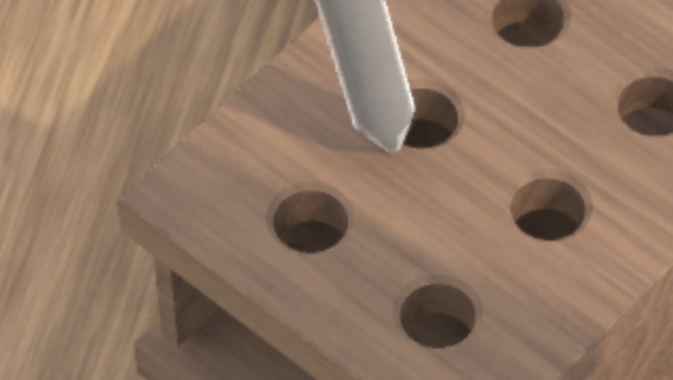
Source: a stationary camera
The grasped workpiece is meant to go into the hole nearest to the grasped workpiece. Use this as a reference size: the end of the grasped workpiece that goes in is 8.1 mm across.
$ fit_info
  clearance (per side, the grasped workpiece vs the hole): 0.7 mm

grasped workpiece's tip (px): (393, 147)
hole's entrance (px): (421, 114)
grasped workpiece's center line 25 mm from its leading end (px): (356, 22)
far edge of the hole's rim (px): (421, 84)
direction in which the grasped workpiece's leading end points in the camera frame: [0.18, 0.51, 0.84]
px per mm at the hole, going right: 7.7
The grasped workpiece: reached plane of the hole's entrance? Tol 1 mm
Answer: yes
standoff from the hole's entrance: 0 mm
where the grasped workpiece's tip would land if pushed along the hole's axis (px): (393, 148)
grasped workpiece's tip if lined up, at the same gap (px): (421, 112)
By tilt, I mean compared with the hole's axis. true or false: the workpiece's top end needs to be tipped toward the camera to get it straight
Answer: true
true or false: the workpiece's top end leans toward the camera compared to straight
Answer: false
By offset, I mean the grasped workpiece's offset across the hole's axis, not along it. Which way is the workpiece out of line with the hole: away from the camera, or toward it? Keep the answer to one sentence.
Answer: It is out of line toward the camera.
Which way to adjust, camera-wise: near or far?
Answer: Far.
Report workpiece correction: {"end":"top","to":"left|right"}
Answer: {"end":"top","to":"right"}
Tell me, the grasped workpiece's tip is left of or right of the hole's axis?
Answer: left
